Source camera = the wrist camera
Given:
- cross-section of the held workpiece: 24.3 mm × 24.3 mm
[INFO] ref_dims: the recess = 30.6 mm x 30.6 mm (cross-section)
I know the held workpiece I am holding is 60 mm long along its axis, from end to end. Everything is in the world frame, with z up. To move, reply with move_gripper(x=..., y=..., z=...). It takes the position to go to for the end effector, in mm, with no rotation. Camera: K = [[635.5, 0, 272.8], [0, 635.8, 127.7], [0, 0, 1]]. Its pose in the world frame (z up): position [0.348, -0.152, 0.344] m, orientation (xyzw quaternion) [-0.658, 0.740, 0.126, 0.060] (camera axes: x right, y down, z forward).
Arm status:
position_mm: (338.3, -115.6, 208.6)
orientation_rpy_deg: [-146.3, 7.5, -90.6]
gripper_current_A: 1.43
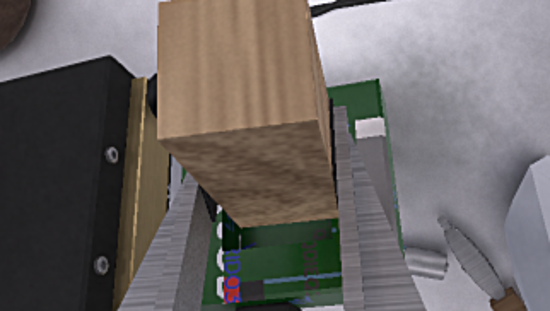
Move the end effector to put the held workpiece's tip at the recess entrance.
move_gripper(x=330.3, y=-105.8, z=188.2)
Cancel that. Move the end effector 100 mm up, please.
move_gripper(x=338.3, y=-115.6, z=308.6)
